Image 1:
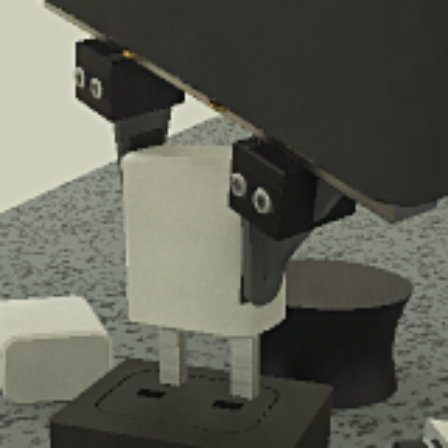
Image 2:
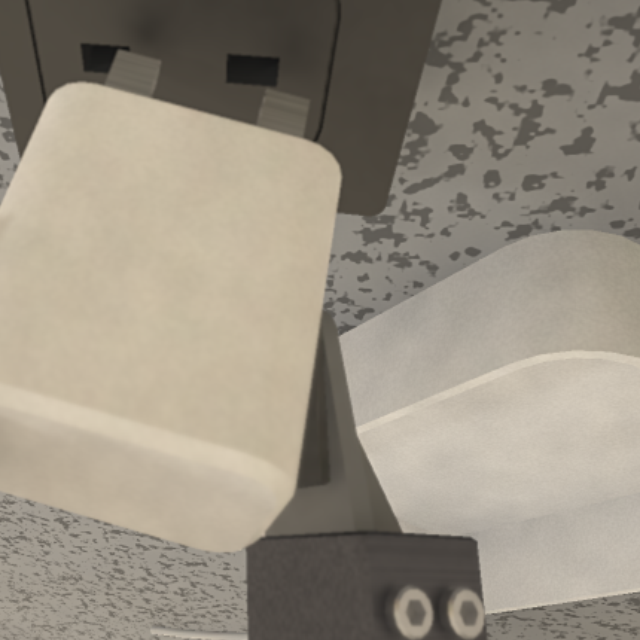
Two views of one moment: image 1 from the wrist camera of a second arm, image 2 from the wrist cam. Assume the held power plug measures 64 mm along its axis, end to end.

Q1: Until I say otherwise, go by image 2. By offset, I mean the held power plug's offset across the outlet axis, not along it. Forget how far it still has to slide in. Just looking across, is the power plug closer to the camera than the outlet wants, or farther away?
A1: closer
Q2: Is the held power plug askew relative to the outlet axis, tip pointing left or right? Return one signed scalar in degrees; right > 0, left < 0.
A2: +2
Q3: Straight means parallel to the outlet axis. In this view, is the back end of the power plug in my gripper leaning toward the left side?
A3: Yes
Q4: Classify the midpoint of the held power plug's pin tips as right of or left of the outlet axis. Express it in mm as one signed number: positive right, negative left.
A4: +5.4
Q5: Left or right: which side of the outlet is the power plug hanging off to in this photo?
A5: right
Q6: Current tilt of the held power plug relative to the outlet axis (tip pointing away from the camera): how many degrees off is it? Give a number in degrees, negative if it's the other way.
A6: 0
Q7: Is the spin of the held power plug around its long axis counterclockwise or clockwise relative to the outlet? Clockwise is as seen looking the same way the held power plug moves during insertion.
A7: clockwise
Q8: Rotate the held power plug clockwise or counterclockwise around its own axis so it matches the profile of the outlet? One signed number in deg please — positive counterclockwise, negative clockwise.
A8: +11
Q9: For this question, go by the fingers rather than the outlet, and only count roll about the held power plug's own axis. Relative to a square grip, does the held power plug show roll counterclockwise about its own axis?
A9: yes
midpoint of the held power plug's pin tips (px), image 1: [208, 389]
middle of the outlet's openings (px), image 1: [188, 399]
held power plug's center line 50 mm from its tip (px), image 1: [204, 204]
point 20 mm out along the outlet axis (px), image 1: [190, 328]
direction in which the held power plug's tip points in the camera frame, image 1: [0.04, 0.95, 0.32]
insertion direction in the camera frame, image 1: [0.00, 0.94, 0.34]
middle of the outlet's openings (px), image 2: [178, 64]
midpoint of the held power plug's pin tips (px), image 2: [211, 83]
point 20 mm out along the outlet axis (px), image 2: [152, 159]
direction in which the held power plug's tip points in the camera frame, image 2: [0.25, -0.80, 0.55]
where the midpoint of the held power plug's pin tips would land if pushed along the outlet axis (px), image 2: [215, 67]
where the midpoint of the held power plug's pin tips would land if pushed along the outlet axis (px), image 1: [208, 402]
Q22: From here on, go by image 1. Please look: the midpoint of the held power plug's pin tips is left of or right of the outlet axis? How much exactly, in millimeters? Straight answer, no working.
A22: right, 5.3 mm
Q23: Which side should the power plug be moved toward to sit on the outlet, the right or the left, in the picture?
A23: left
